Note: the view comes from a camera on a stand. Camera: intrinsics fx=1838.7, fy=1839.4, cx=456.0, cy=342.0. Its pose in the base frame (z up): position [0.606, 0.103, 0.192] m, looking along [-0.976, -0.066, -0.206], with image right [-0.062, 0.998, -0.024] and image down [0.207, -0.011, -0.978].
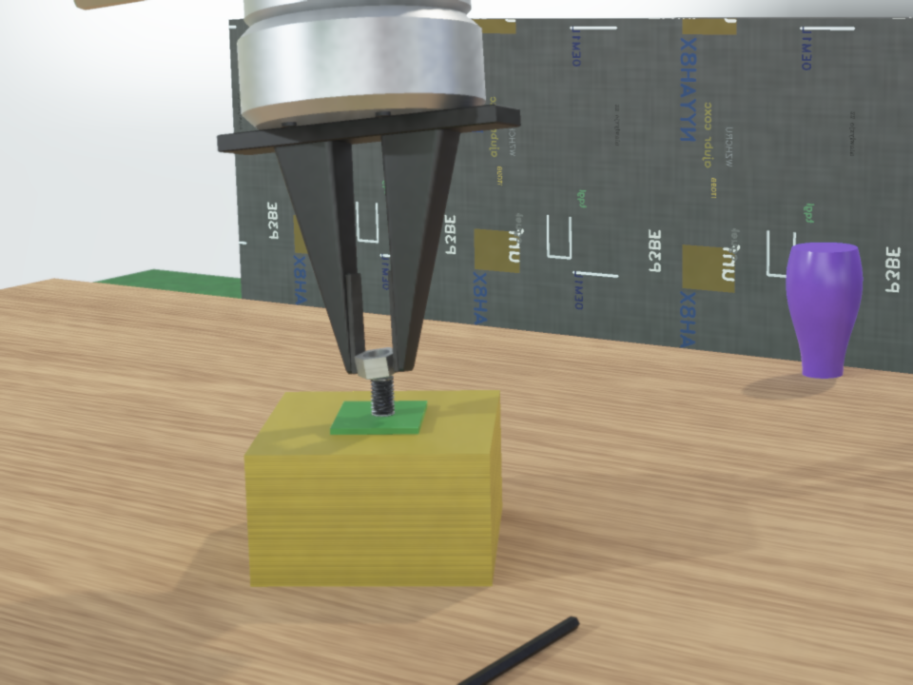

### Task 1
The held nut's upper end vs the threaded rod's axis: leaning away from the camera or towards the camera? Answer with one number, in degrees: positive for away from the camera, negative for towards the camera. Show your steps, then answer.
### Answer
If it were straight, the held nut would be seen about 77° from end-on
It's seen about 76° from end-on
Its upper end leans 77 - 76 = 1° towards the camera, so its bottom points away from the camera
So: -1
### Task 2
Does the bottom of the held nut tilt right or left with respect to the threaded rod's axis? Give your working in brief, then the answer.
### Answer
Bottom at (380, 373)
10 mm back along its center line: (374, 344)
If it were straight, that would be at (379, 343)
The difference has a component of 4.2 px left
At about 3.06 px/mm, that's 4.2 / 3.06 = 1.4 mm
Its upper end leans asin(1.4 / 10) = 8° that way, so its bottom points right
So: Right
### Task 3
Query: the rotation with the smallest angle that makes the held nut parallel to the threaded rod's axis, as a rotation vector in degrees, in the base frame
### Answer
[-8, -2, 0]
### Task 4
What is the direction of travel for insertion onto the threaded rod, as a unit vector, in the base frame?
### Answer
[0.00, 0.00, -1.00]
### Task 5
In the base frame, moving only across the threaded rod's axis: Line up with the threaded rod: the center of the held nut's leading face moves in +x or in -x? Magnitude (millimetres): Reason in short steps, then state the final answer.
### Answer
Move right ≈ 0.6 mm, along [-0.11, 0.99, 0.00]
Move away from the camera ≈ -0.2 mm, along [-0.99, -0.11, 0.00]
x: 0.6 × -0.11 + -0.2 × -0.99 = 0.1 mm
So: +x, 0.1 mm
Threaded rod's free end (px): (381, 376)
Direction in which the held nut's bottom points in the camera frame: [0.16, 0.96, 0.24]
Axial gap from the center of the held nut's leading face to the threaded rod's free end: 1.1 mm
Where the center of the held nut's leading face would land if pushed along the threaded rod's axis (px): (380, 376)
